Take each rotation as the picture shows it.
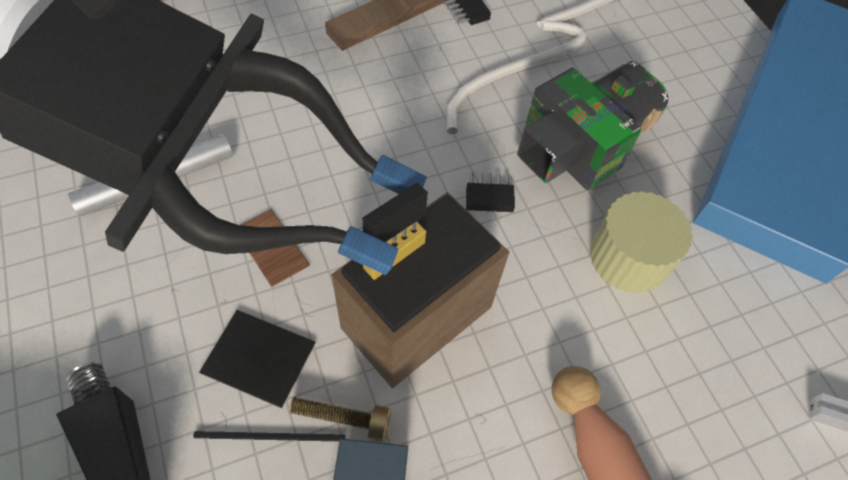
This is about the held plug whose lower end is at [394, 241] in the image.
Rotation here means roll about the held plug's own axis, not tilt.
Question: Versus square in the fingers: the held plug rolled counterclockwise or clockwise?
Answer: Clockwise
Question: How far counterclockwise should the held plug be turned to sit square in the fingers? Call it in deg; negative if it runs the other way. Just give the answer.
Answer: +30.8
